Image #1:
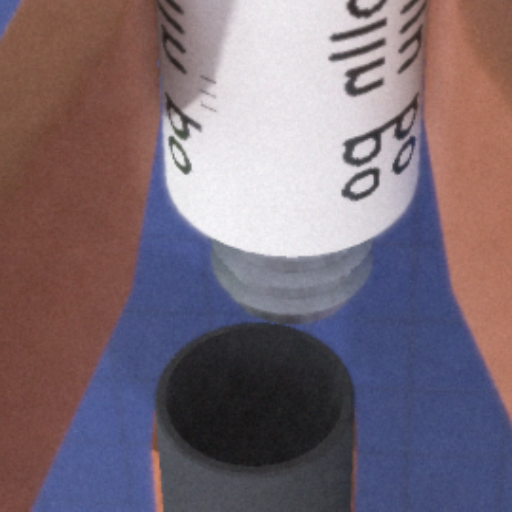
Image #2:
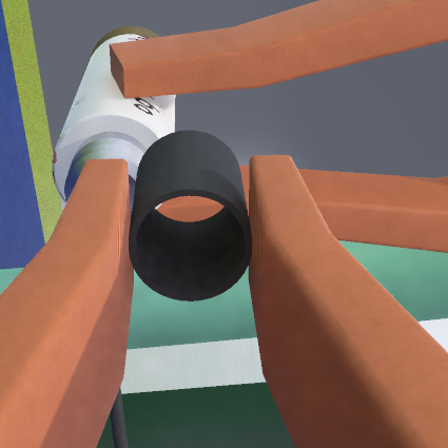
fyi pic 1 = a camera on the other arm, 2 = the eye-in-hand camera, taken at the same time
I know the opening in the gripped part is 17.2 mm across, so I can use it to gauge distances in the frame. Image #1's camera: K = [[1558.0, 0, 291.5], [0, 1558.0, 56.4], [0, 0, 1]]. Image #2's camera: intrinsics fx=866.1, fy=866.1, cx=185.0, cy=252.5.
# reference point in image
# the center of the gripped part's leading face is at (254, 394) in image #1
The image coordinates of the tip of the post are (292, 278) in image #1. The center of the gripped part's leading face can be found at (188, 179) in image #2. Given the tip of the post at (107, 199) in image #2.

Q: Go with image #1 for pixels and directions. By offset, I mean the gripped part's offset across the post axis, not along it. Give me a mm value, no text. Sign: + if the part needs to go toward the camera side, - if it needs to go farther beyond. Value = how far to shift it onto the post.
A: -15.4
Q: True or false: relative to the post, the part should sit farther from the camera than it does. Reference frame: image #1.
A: True
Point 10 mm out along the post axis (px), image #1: (292, 343)
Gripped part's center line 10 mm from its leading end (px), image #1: (256, 460)
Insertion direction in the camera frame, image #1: [0.00, -0.80, -0.61]
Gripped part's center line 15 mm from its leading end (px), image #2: (189, 211)
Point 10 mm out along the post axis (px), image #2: (102, 220)
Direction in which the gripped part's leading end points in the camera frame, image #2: [0.00, -0.44, 0.90]
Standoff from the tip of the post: 0.2 mm
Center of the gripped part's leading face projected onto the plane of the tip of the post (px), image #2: (188, 179)
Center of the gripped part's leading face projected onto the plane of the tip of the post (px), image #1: (254, 393)
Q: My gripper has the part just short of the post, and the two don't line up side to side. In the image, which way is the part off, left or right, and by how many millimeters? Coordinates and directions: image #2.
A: Right, 14.9 mm
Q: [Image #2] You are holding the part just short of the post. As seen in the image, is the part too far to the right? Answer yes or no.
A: Yes
